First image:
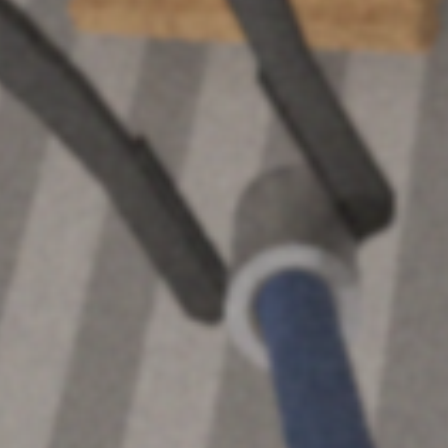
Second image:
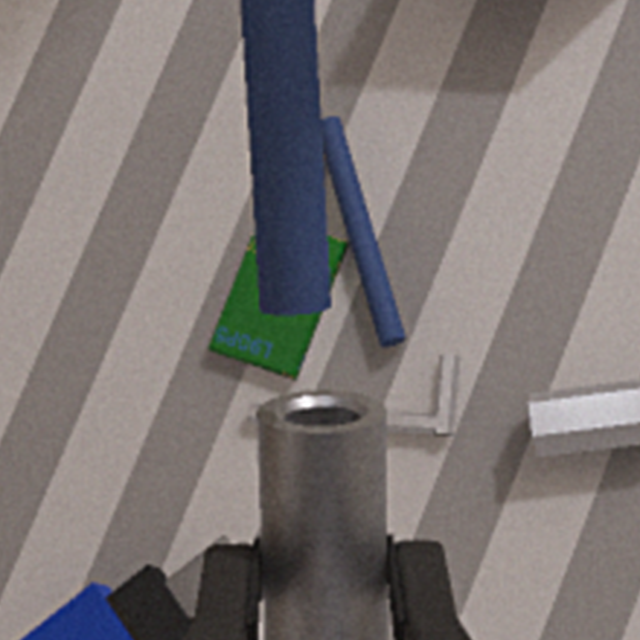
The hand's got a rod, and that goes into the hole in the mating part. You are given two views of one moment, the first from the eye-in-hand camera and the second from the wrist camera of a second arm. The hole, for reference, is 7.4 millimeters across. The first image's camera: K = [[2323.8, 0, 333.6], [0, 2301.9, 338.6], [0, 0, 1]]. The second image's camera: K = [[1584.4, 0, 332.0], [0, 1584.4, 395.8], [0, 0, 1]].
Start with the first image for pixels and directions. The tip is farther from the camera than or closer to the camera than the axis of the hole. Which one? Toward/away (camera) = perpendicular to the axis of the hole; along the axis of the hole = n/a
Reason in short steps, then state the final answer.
The first image: tip at [296, 304], hole at [295, 311]
The second image: tip at [295, 308], hole at [321, 410]
Let g be the gap along the axis, d the offset away from the first image's camera, and s the offset to the right in the first image
s ≈ 0.1 mm
In the first image it looks -0.6 mm out along the axis: 0.32 g + 0.95 d = -0.6
In the second image it looks 9.4 mm out along the axis: 0.95 g + 0.28 d + 0.16 s = 9.4
Solving: g = 11.2 mm, d = -4.4 mm
Final answer: closer

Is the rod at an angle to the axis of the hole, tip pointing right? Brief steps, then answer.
Tip at [296, 304]
20 mm back along its center line: [318, 399]
If it were straight, that would be at [297, 384]
The difference has a component of 20.5 px right
At about 12.88 px/mm, that's 20.5 / 12.88 = 1.6 mm
Its back end leans asin(1.6 / 20) = 5° that way, so its tip points left
Final answer: no

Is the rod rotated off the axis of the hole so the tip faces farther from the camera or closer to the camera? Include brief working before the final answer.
Tip at [296, 304]
20 mm back along its center line: [318, 399]
If it were straight, that would be at [297, 384]
The difference has a component of 15.8 px farther from the camera
At about 11.95 px/mm, that's 15.8 / 11.95 = 1.3 mm
Its back end leans asin(1.3 / 20) = 4° that way, so its tip points closer to the camera
Final answer: closer
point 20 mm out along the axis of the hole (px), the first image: [296, 387]
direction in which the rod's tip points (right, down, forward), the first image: [-0.10, -0.39, 0.92]
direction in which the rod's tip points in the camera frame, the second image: [0.05, 0.97, 0.23]
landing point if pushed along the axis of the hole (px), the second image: [298, 424]
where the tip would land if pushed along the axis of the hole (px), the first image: [295, 265]

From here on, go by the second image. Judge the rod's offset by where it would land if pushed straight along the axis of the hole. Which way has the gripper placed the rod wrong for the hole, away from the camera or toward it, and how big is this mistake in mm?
Toward the camera, 3.8 mm.
